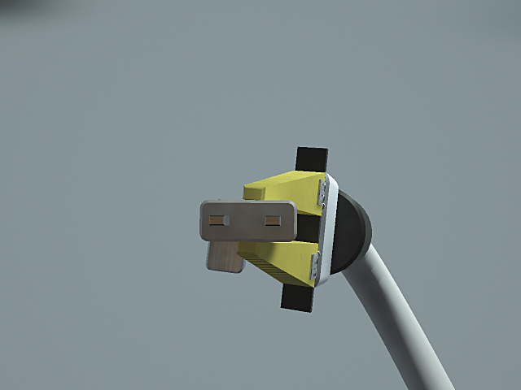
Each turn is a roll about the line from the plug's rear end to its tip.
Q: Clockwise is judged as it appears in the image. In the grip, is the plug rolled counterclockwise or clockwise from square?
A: Counterclockwise

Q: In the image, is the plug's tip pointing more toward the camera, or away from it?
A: Toward

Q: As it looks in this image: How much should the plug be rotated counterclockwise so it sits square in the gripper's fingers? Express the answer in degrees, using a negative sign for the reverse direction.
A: -6

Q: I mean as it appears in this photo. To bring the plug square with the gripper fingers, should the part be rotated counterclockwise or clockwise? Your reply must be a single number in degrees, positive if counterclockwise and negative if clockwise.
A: -6
